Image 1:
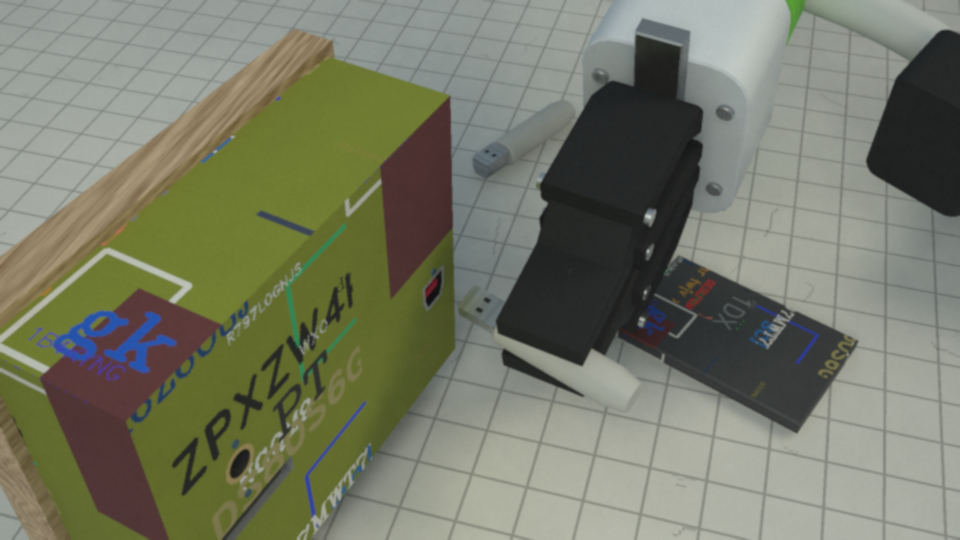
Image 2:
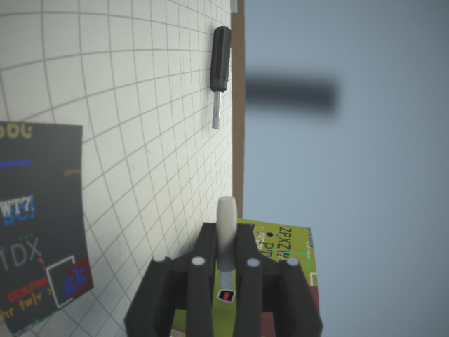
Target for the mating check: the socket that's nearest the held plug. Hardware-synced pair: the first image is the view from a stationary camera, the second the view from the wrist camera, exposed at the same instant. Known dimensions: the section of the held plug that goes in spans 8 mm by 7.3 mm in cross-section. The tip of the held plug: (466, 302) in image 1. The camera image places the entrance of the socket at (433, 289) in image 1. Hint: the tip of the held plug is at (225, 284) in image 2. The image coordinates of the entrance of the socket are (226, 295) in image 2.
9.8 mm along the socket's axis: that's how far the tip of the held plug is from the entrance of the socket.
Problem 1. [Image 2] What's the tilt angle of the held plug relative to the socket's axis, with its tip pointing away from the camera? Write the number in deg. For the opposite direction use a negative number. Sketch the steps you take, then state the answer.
If it were straight, the held plug would be seen about 45° from end-on
It's seen about 53° from end-on
Its tail end leans 53 - 45 = 8° away from the camera, so its tip points toward the camera
Answer: -8
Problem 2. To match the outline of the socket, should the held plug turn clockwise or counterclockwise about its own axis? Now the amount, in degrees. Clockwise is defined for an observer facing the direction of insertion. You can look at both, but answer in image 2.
clockwise, 14°
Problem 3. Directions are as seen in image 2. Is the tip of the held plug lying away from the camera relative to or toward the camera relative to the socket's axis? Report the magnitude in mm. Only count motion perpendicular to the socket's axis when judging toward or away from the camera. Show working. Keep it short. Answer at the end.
Image 2: tip at (225, 284), socket at (226, 295)
Image 1: tip at (466, 302), socket at (433, 289)
Let g be the gap along the axis, d the offset away from image 2's camera, and s the offset to the right in image 2
s ≈ -0.7 mm
In image 2 it looks 6.2 mm out along the axis: 0.68 g + 0.74 d = 6.2
In image 1 it looks 9.4 mm out along the axis: 0.93 g - 0.18 d - 0.33 s = 9.4
Solving: g = 9.7 mm, d = -0.6 mm
Answer: toward, 0.6 mm
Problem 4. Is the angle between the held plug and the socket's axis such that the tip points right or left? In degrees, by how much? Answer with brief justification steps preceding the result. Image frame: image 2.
Tip at (225, 284)
50 mm back along its center line: (226, 200)
If it were straight, that would be at (230, 205)
The difference has a component of 4.5 px left
At about 2.13 px/mm, that's 4.5 / 2.13 = 2.1 mm
Its tail end leans asin(2.1 / 50) = 2° that way, so its tip points right
Answer: right, 2°
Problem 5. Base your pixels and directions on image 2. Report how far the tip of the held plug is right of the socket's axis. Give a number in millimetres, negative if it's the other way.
-0.7
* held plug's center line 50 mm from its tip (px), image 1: (629, 395)
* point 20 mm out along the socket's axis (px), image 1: (499, 315)
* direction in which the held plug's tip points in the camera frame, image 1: [-0.81, -0.45, 0.37]
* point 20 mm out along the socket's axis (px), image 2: (227, 271)
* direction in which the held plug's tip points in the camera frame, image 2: [-0.01, 0.99, 0.13]
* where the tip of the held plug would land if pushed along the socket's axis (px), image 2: (225, 296)
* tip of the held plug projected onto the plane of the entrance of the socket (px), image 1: (435, 289)
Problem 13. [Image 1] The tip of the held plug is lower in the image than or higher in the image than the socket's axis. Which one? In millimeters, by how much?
higher, 0.2 mm
